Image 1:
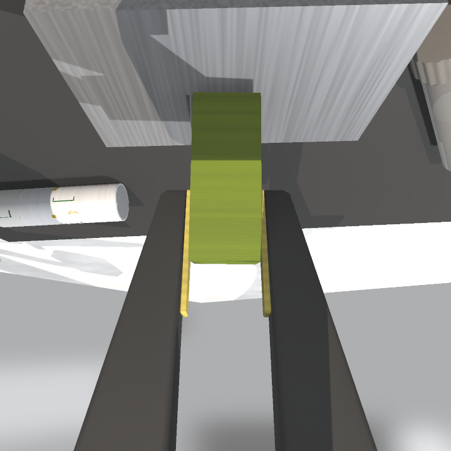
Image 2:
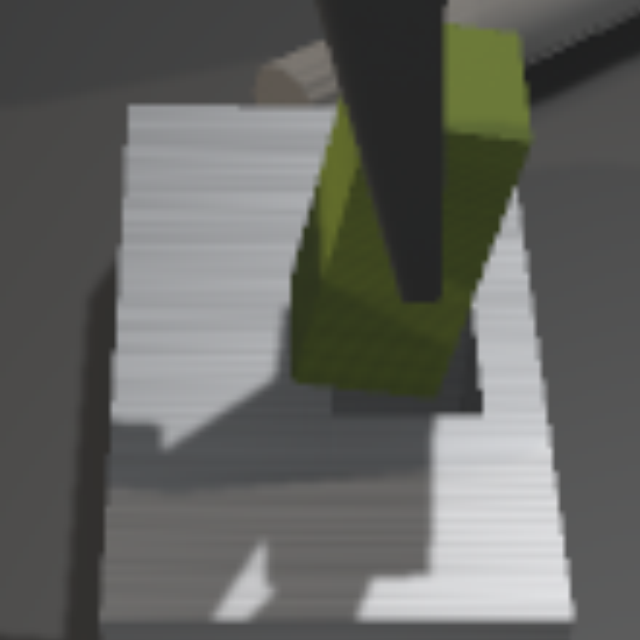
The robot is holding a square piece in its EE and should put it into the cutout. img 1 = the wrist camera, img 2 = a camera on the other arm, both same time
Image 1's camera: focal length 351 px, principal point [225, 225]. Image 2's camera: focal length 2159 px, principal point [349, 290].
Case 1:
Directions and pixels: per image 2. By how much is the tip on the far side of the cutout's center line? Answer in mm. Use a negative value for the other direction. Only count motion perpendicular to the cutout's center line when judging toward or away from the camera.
1.4
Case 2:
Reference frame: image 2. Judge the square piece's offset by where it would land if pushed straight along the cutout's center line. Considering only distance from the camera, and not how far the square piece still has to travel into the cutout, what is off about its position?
It is too far from the camera
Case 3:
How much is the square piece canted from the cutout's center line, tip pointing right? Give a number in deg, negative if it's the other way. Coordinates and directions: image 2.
-9
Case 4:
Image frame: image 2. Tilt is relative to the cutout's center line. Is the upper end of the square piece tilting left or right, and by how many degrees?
Right, 9 degrees
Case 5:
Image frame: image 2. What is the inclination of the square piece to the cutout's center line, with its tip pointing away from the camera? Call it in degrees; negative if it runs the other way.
1
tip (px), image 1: [226, 108]
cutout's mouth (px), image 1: [219, 114]
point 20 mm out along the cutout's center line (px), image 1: [221, 178]
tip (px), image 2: [362, 336]
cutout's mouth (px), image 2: [403, 359]
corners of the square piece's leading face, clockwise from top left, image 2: [290, 274], [427, 291], [435, 399], [292, 383]
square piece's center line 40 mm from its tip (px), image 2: [443, 85]
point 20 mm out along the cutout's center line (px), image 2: [415, 236]
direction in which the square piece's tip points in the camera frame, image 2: [-0.21, 0.67, 0.72]
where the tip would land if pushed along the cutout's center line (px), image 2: [361, 346]
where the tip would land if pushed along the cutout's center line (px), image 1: [226, 103]
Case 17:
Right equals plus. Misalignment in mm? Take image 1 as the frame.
2.0 mm
